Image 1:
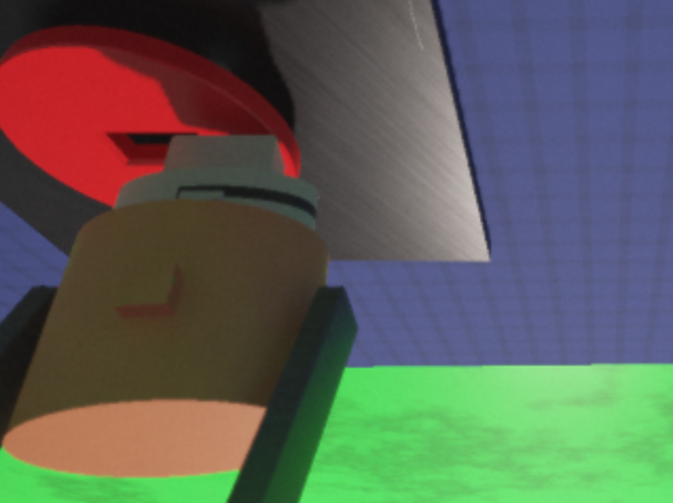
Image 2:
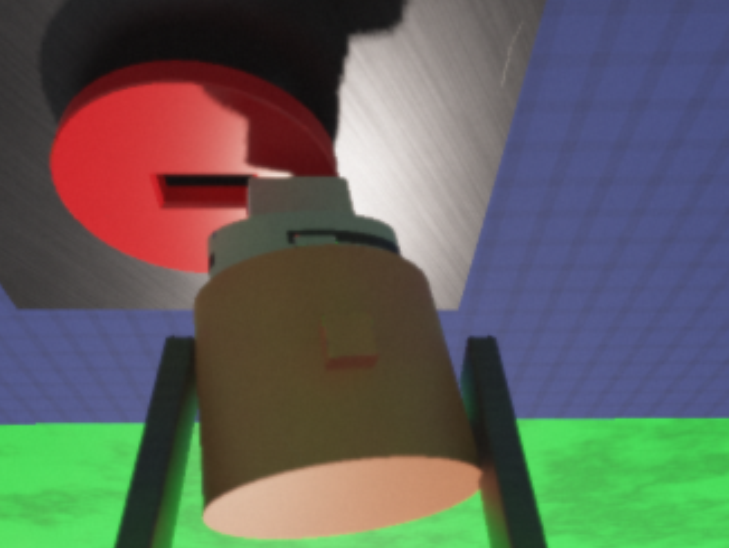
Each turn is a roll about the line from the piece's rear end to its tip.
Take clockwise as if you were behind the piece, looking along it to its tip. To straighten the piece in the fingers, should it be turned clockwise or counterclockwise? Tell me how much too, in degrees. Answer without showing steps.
8° counterclockwise
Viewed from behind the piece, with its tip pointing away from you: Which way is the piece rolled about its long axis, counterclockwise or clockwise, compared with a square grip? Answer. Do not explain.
Clockwise
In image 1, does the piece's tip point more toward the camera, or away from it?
Away
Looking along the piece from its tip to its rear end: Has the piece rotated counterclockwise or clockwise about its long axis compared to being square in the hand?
Counterclockwise
